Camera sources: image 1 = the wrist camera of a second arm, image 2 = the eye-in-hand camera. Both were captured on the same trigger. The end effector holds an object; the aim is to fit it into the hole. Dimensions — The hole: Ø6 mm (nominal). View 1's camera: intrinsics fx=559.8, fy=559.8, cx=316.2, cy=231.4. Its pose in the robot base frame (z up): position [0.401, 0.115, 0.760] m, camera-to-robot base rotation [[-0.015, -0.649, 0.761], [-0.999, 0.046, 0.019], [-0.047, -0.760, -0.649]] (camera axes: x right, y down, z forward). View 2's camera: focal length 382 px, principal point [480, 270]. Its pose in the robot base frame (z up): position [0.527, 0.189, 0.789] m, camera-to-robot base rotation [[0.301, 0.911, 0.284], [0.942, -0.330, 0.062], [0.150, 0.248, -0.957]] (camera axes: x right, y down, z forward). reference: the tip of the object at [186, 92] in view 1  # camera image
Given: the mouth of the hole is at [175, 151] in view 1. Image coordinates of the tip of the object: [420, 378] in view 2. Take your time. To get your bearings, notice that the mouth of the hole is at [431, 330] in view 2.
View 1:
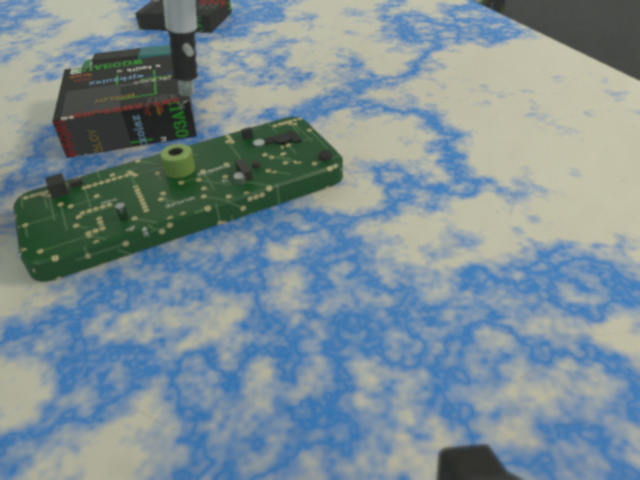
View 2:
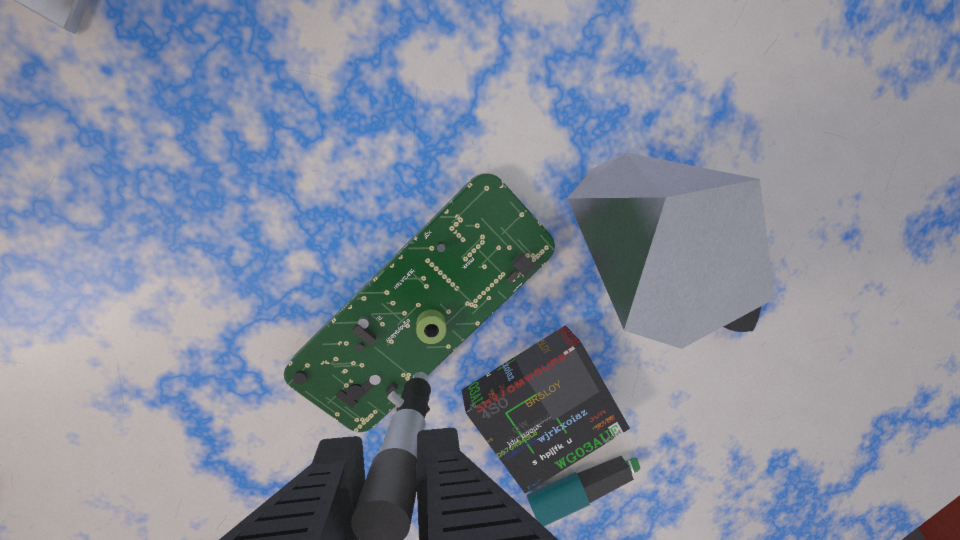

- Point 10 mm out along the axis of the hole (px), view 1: [169, 129]
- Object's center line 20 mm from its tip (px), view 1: [182, 41]
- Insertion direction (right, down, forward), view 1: [0.05, 0.76, 0.65]
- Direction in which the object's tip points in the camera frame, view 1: [-0.09, 0.73, 0.68]
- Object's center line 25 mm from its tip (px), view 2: [408, 423]
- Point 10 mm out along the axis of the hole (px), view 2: [432, 341]
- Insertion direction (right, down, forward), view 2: [-0.15, -0.25, 0.96]
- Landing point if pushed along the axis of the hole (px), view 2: [420, 351]
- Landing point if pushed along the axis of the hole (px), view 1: [196, 141]
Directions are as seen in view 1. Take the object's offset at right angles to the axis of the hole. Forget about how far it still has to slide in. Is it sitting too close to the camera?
No
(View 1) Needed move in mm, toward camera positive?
4.8 mm
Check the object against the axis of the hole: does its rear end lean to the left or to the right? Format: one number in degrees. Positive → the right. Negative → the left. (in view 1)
7
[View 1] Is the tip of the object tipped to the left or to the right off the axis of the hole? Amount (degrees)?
7° left
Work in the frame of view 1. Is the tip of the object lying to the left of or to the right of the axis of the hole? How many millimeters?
9.0 mm right
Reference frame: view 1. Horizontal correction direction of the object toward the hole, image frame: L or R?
L
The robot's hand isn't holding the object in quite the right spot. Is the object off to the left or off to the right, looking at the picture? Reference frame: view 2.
It's off to the left.
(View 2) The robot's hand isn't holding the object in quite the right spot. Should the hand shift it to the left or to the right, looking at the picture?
It should shift it to the right.
